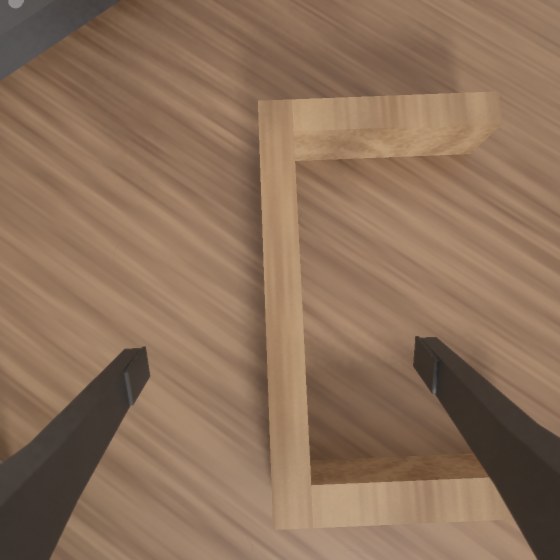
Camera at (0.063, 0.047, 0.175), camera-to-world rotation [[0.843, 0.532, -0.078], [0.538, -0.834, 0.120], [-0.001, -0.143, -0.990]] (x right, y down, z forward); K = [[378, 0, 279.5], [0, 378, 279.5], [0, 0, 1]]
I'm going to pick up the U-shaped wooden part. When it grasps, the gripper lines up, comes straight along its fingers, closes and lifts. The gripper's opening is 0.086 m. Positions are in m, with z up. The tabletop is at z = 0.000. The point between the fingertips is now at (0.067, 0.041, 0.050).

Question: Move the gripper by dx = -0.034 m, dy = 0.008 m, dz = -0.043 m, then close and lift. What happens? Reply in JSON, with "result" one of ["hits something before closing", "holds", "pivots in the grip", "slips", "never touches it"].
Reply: {"result": "holds"}
